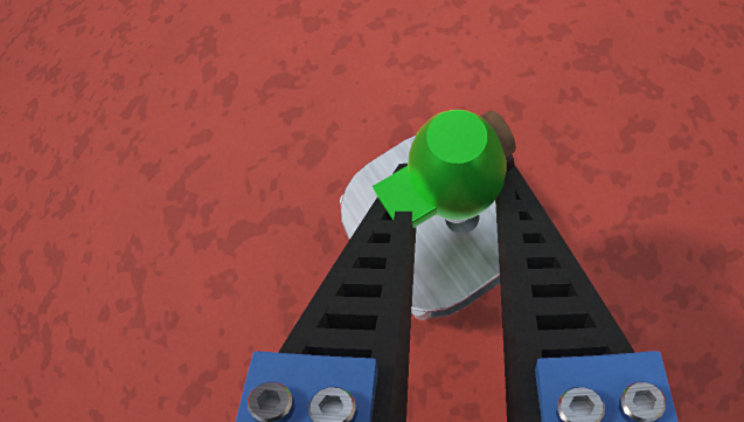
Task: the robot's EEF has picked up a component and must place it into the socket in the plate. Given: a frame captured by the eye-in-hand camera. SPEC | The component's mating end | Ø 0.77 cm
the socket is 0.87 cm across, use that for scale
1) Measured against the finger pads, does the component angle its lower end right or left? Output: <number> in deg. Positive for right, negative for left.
0
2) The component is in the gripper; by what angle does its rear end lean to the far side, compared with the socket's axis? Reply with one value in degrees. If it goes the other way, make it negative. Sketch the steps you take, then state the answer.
Lower end at (456, 208)
30 mm back along its center line: (457, 150)
If it were straight, that would be at (446, 150)
The difference has a component of 1.5 px to the near side
At about 4.78 px/mm, that's 1.5 / 4.78 = 0.3 mm
Its rear end leans asin(0.3 / 30) = 1° that way, so its lower end points to the far side
So: -1
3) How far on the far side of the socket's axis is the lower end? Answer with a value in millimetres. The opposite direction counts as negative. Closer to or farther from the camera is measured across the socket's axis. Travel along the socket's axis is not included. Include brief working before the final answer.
Lower end at (456, 208), socket at (462, 217)
Gap along the axis ≈ 8.8 mm
Pushed straight in, it lands at (459, 220)
Its miss has a component of 2.8 px to the near side
Scale that way ≈ 3.72 px/mm
Offset = 2.8 / 3.72 = 0.8 mm
So: -0.8
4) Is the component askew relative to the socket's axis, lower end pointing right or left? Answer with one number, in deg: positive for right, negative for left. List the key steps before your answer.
Lower end at (456, 208)
30 mm back along its center line: (457, 150)
If it were straight, that would be at (446, 150)
The difference has a component of 10.2 px right
At about 5.38 px/mm, that's 10.2 / 5.38 = 1.9 mm
Its rear end leans asin(1.9 / 30) = 4° that way, so its lower end points left
So: -4
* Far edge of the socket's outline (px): (459, 201)
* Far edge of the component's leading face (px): (454, 193)
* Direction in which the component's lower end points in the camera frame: [0.00, 0.44, 0.90]
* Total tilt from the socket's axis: 4°
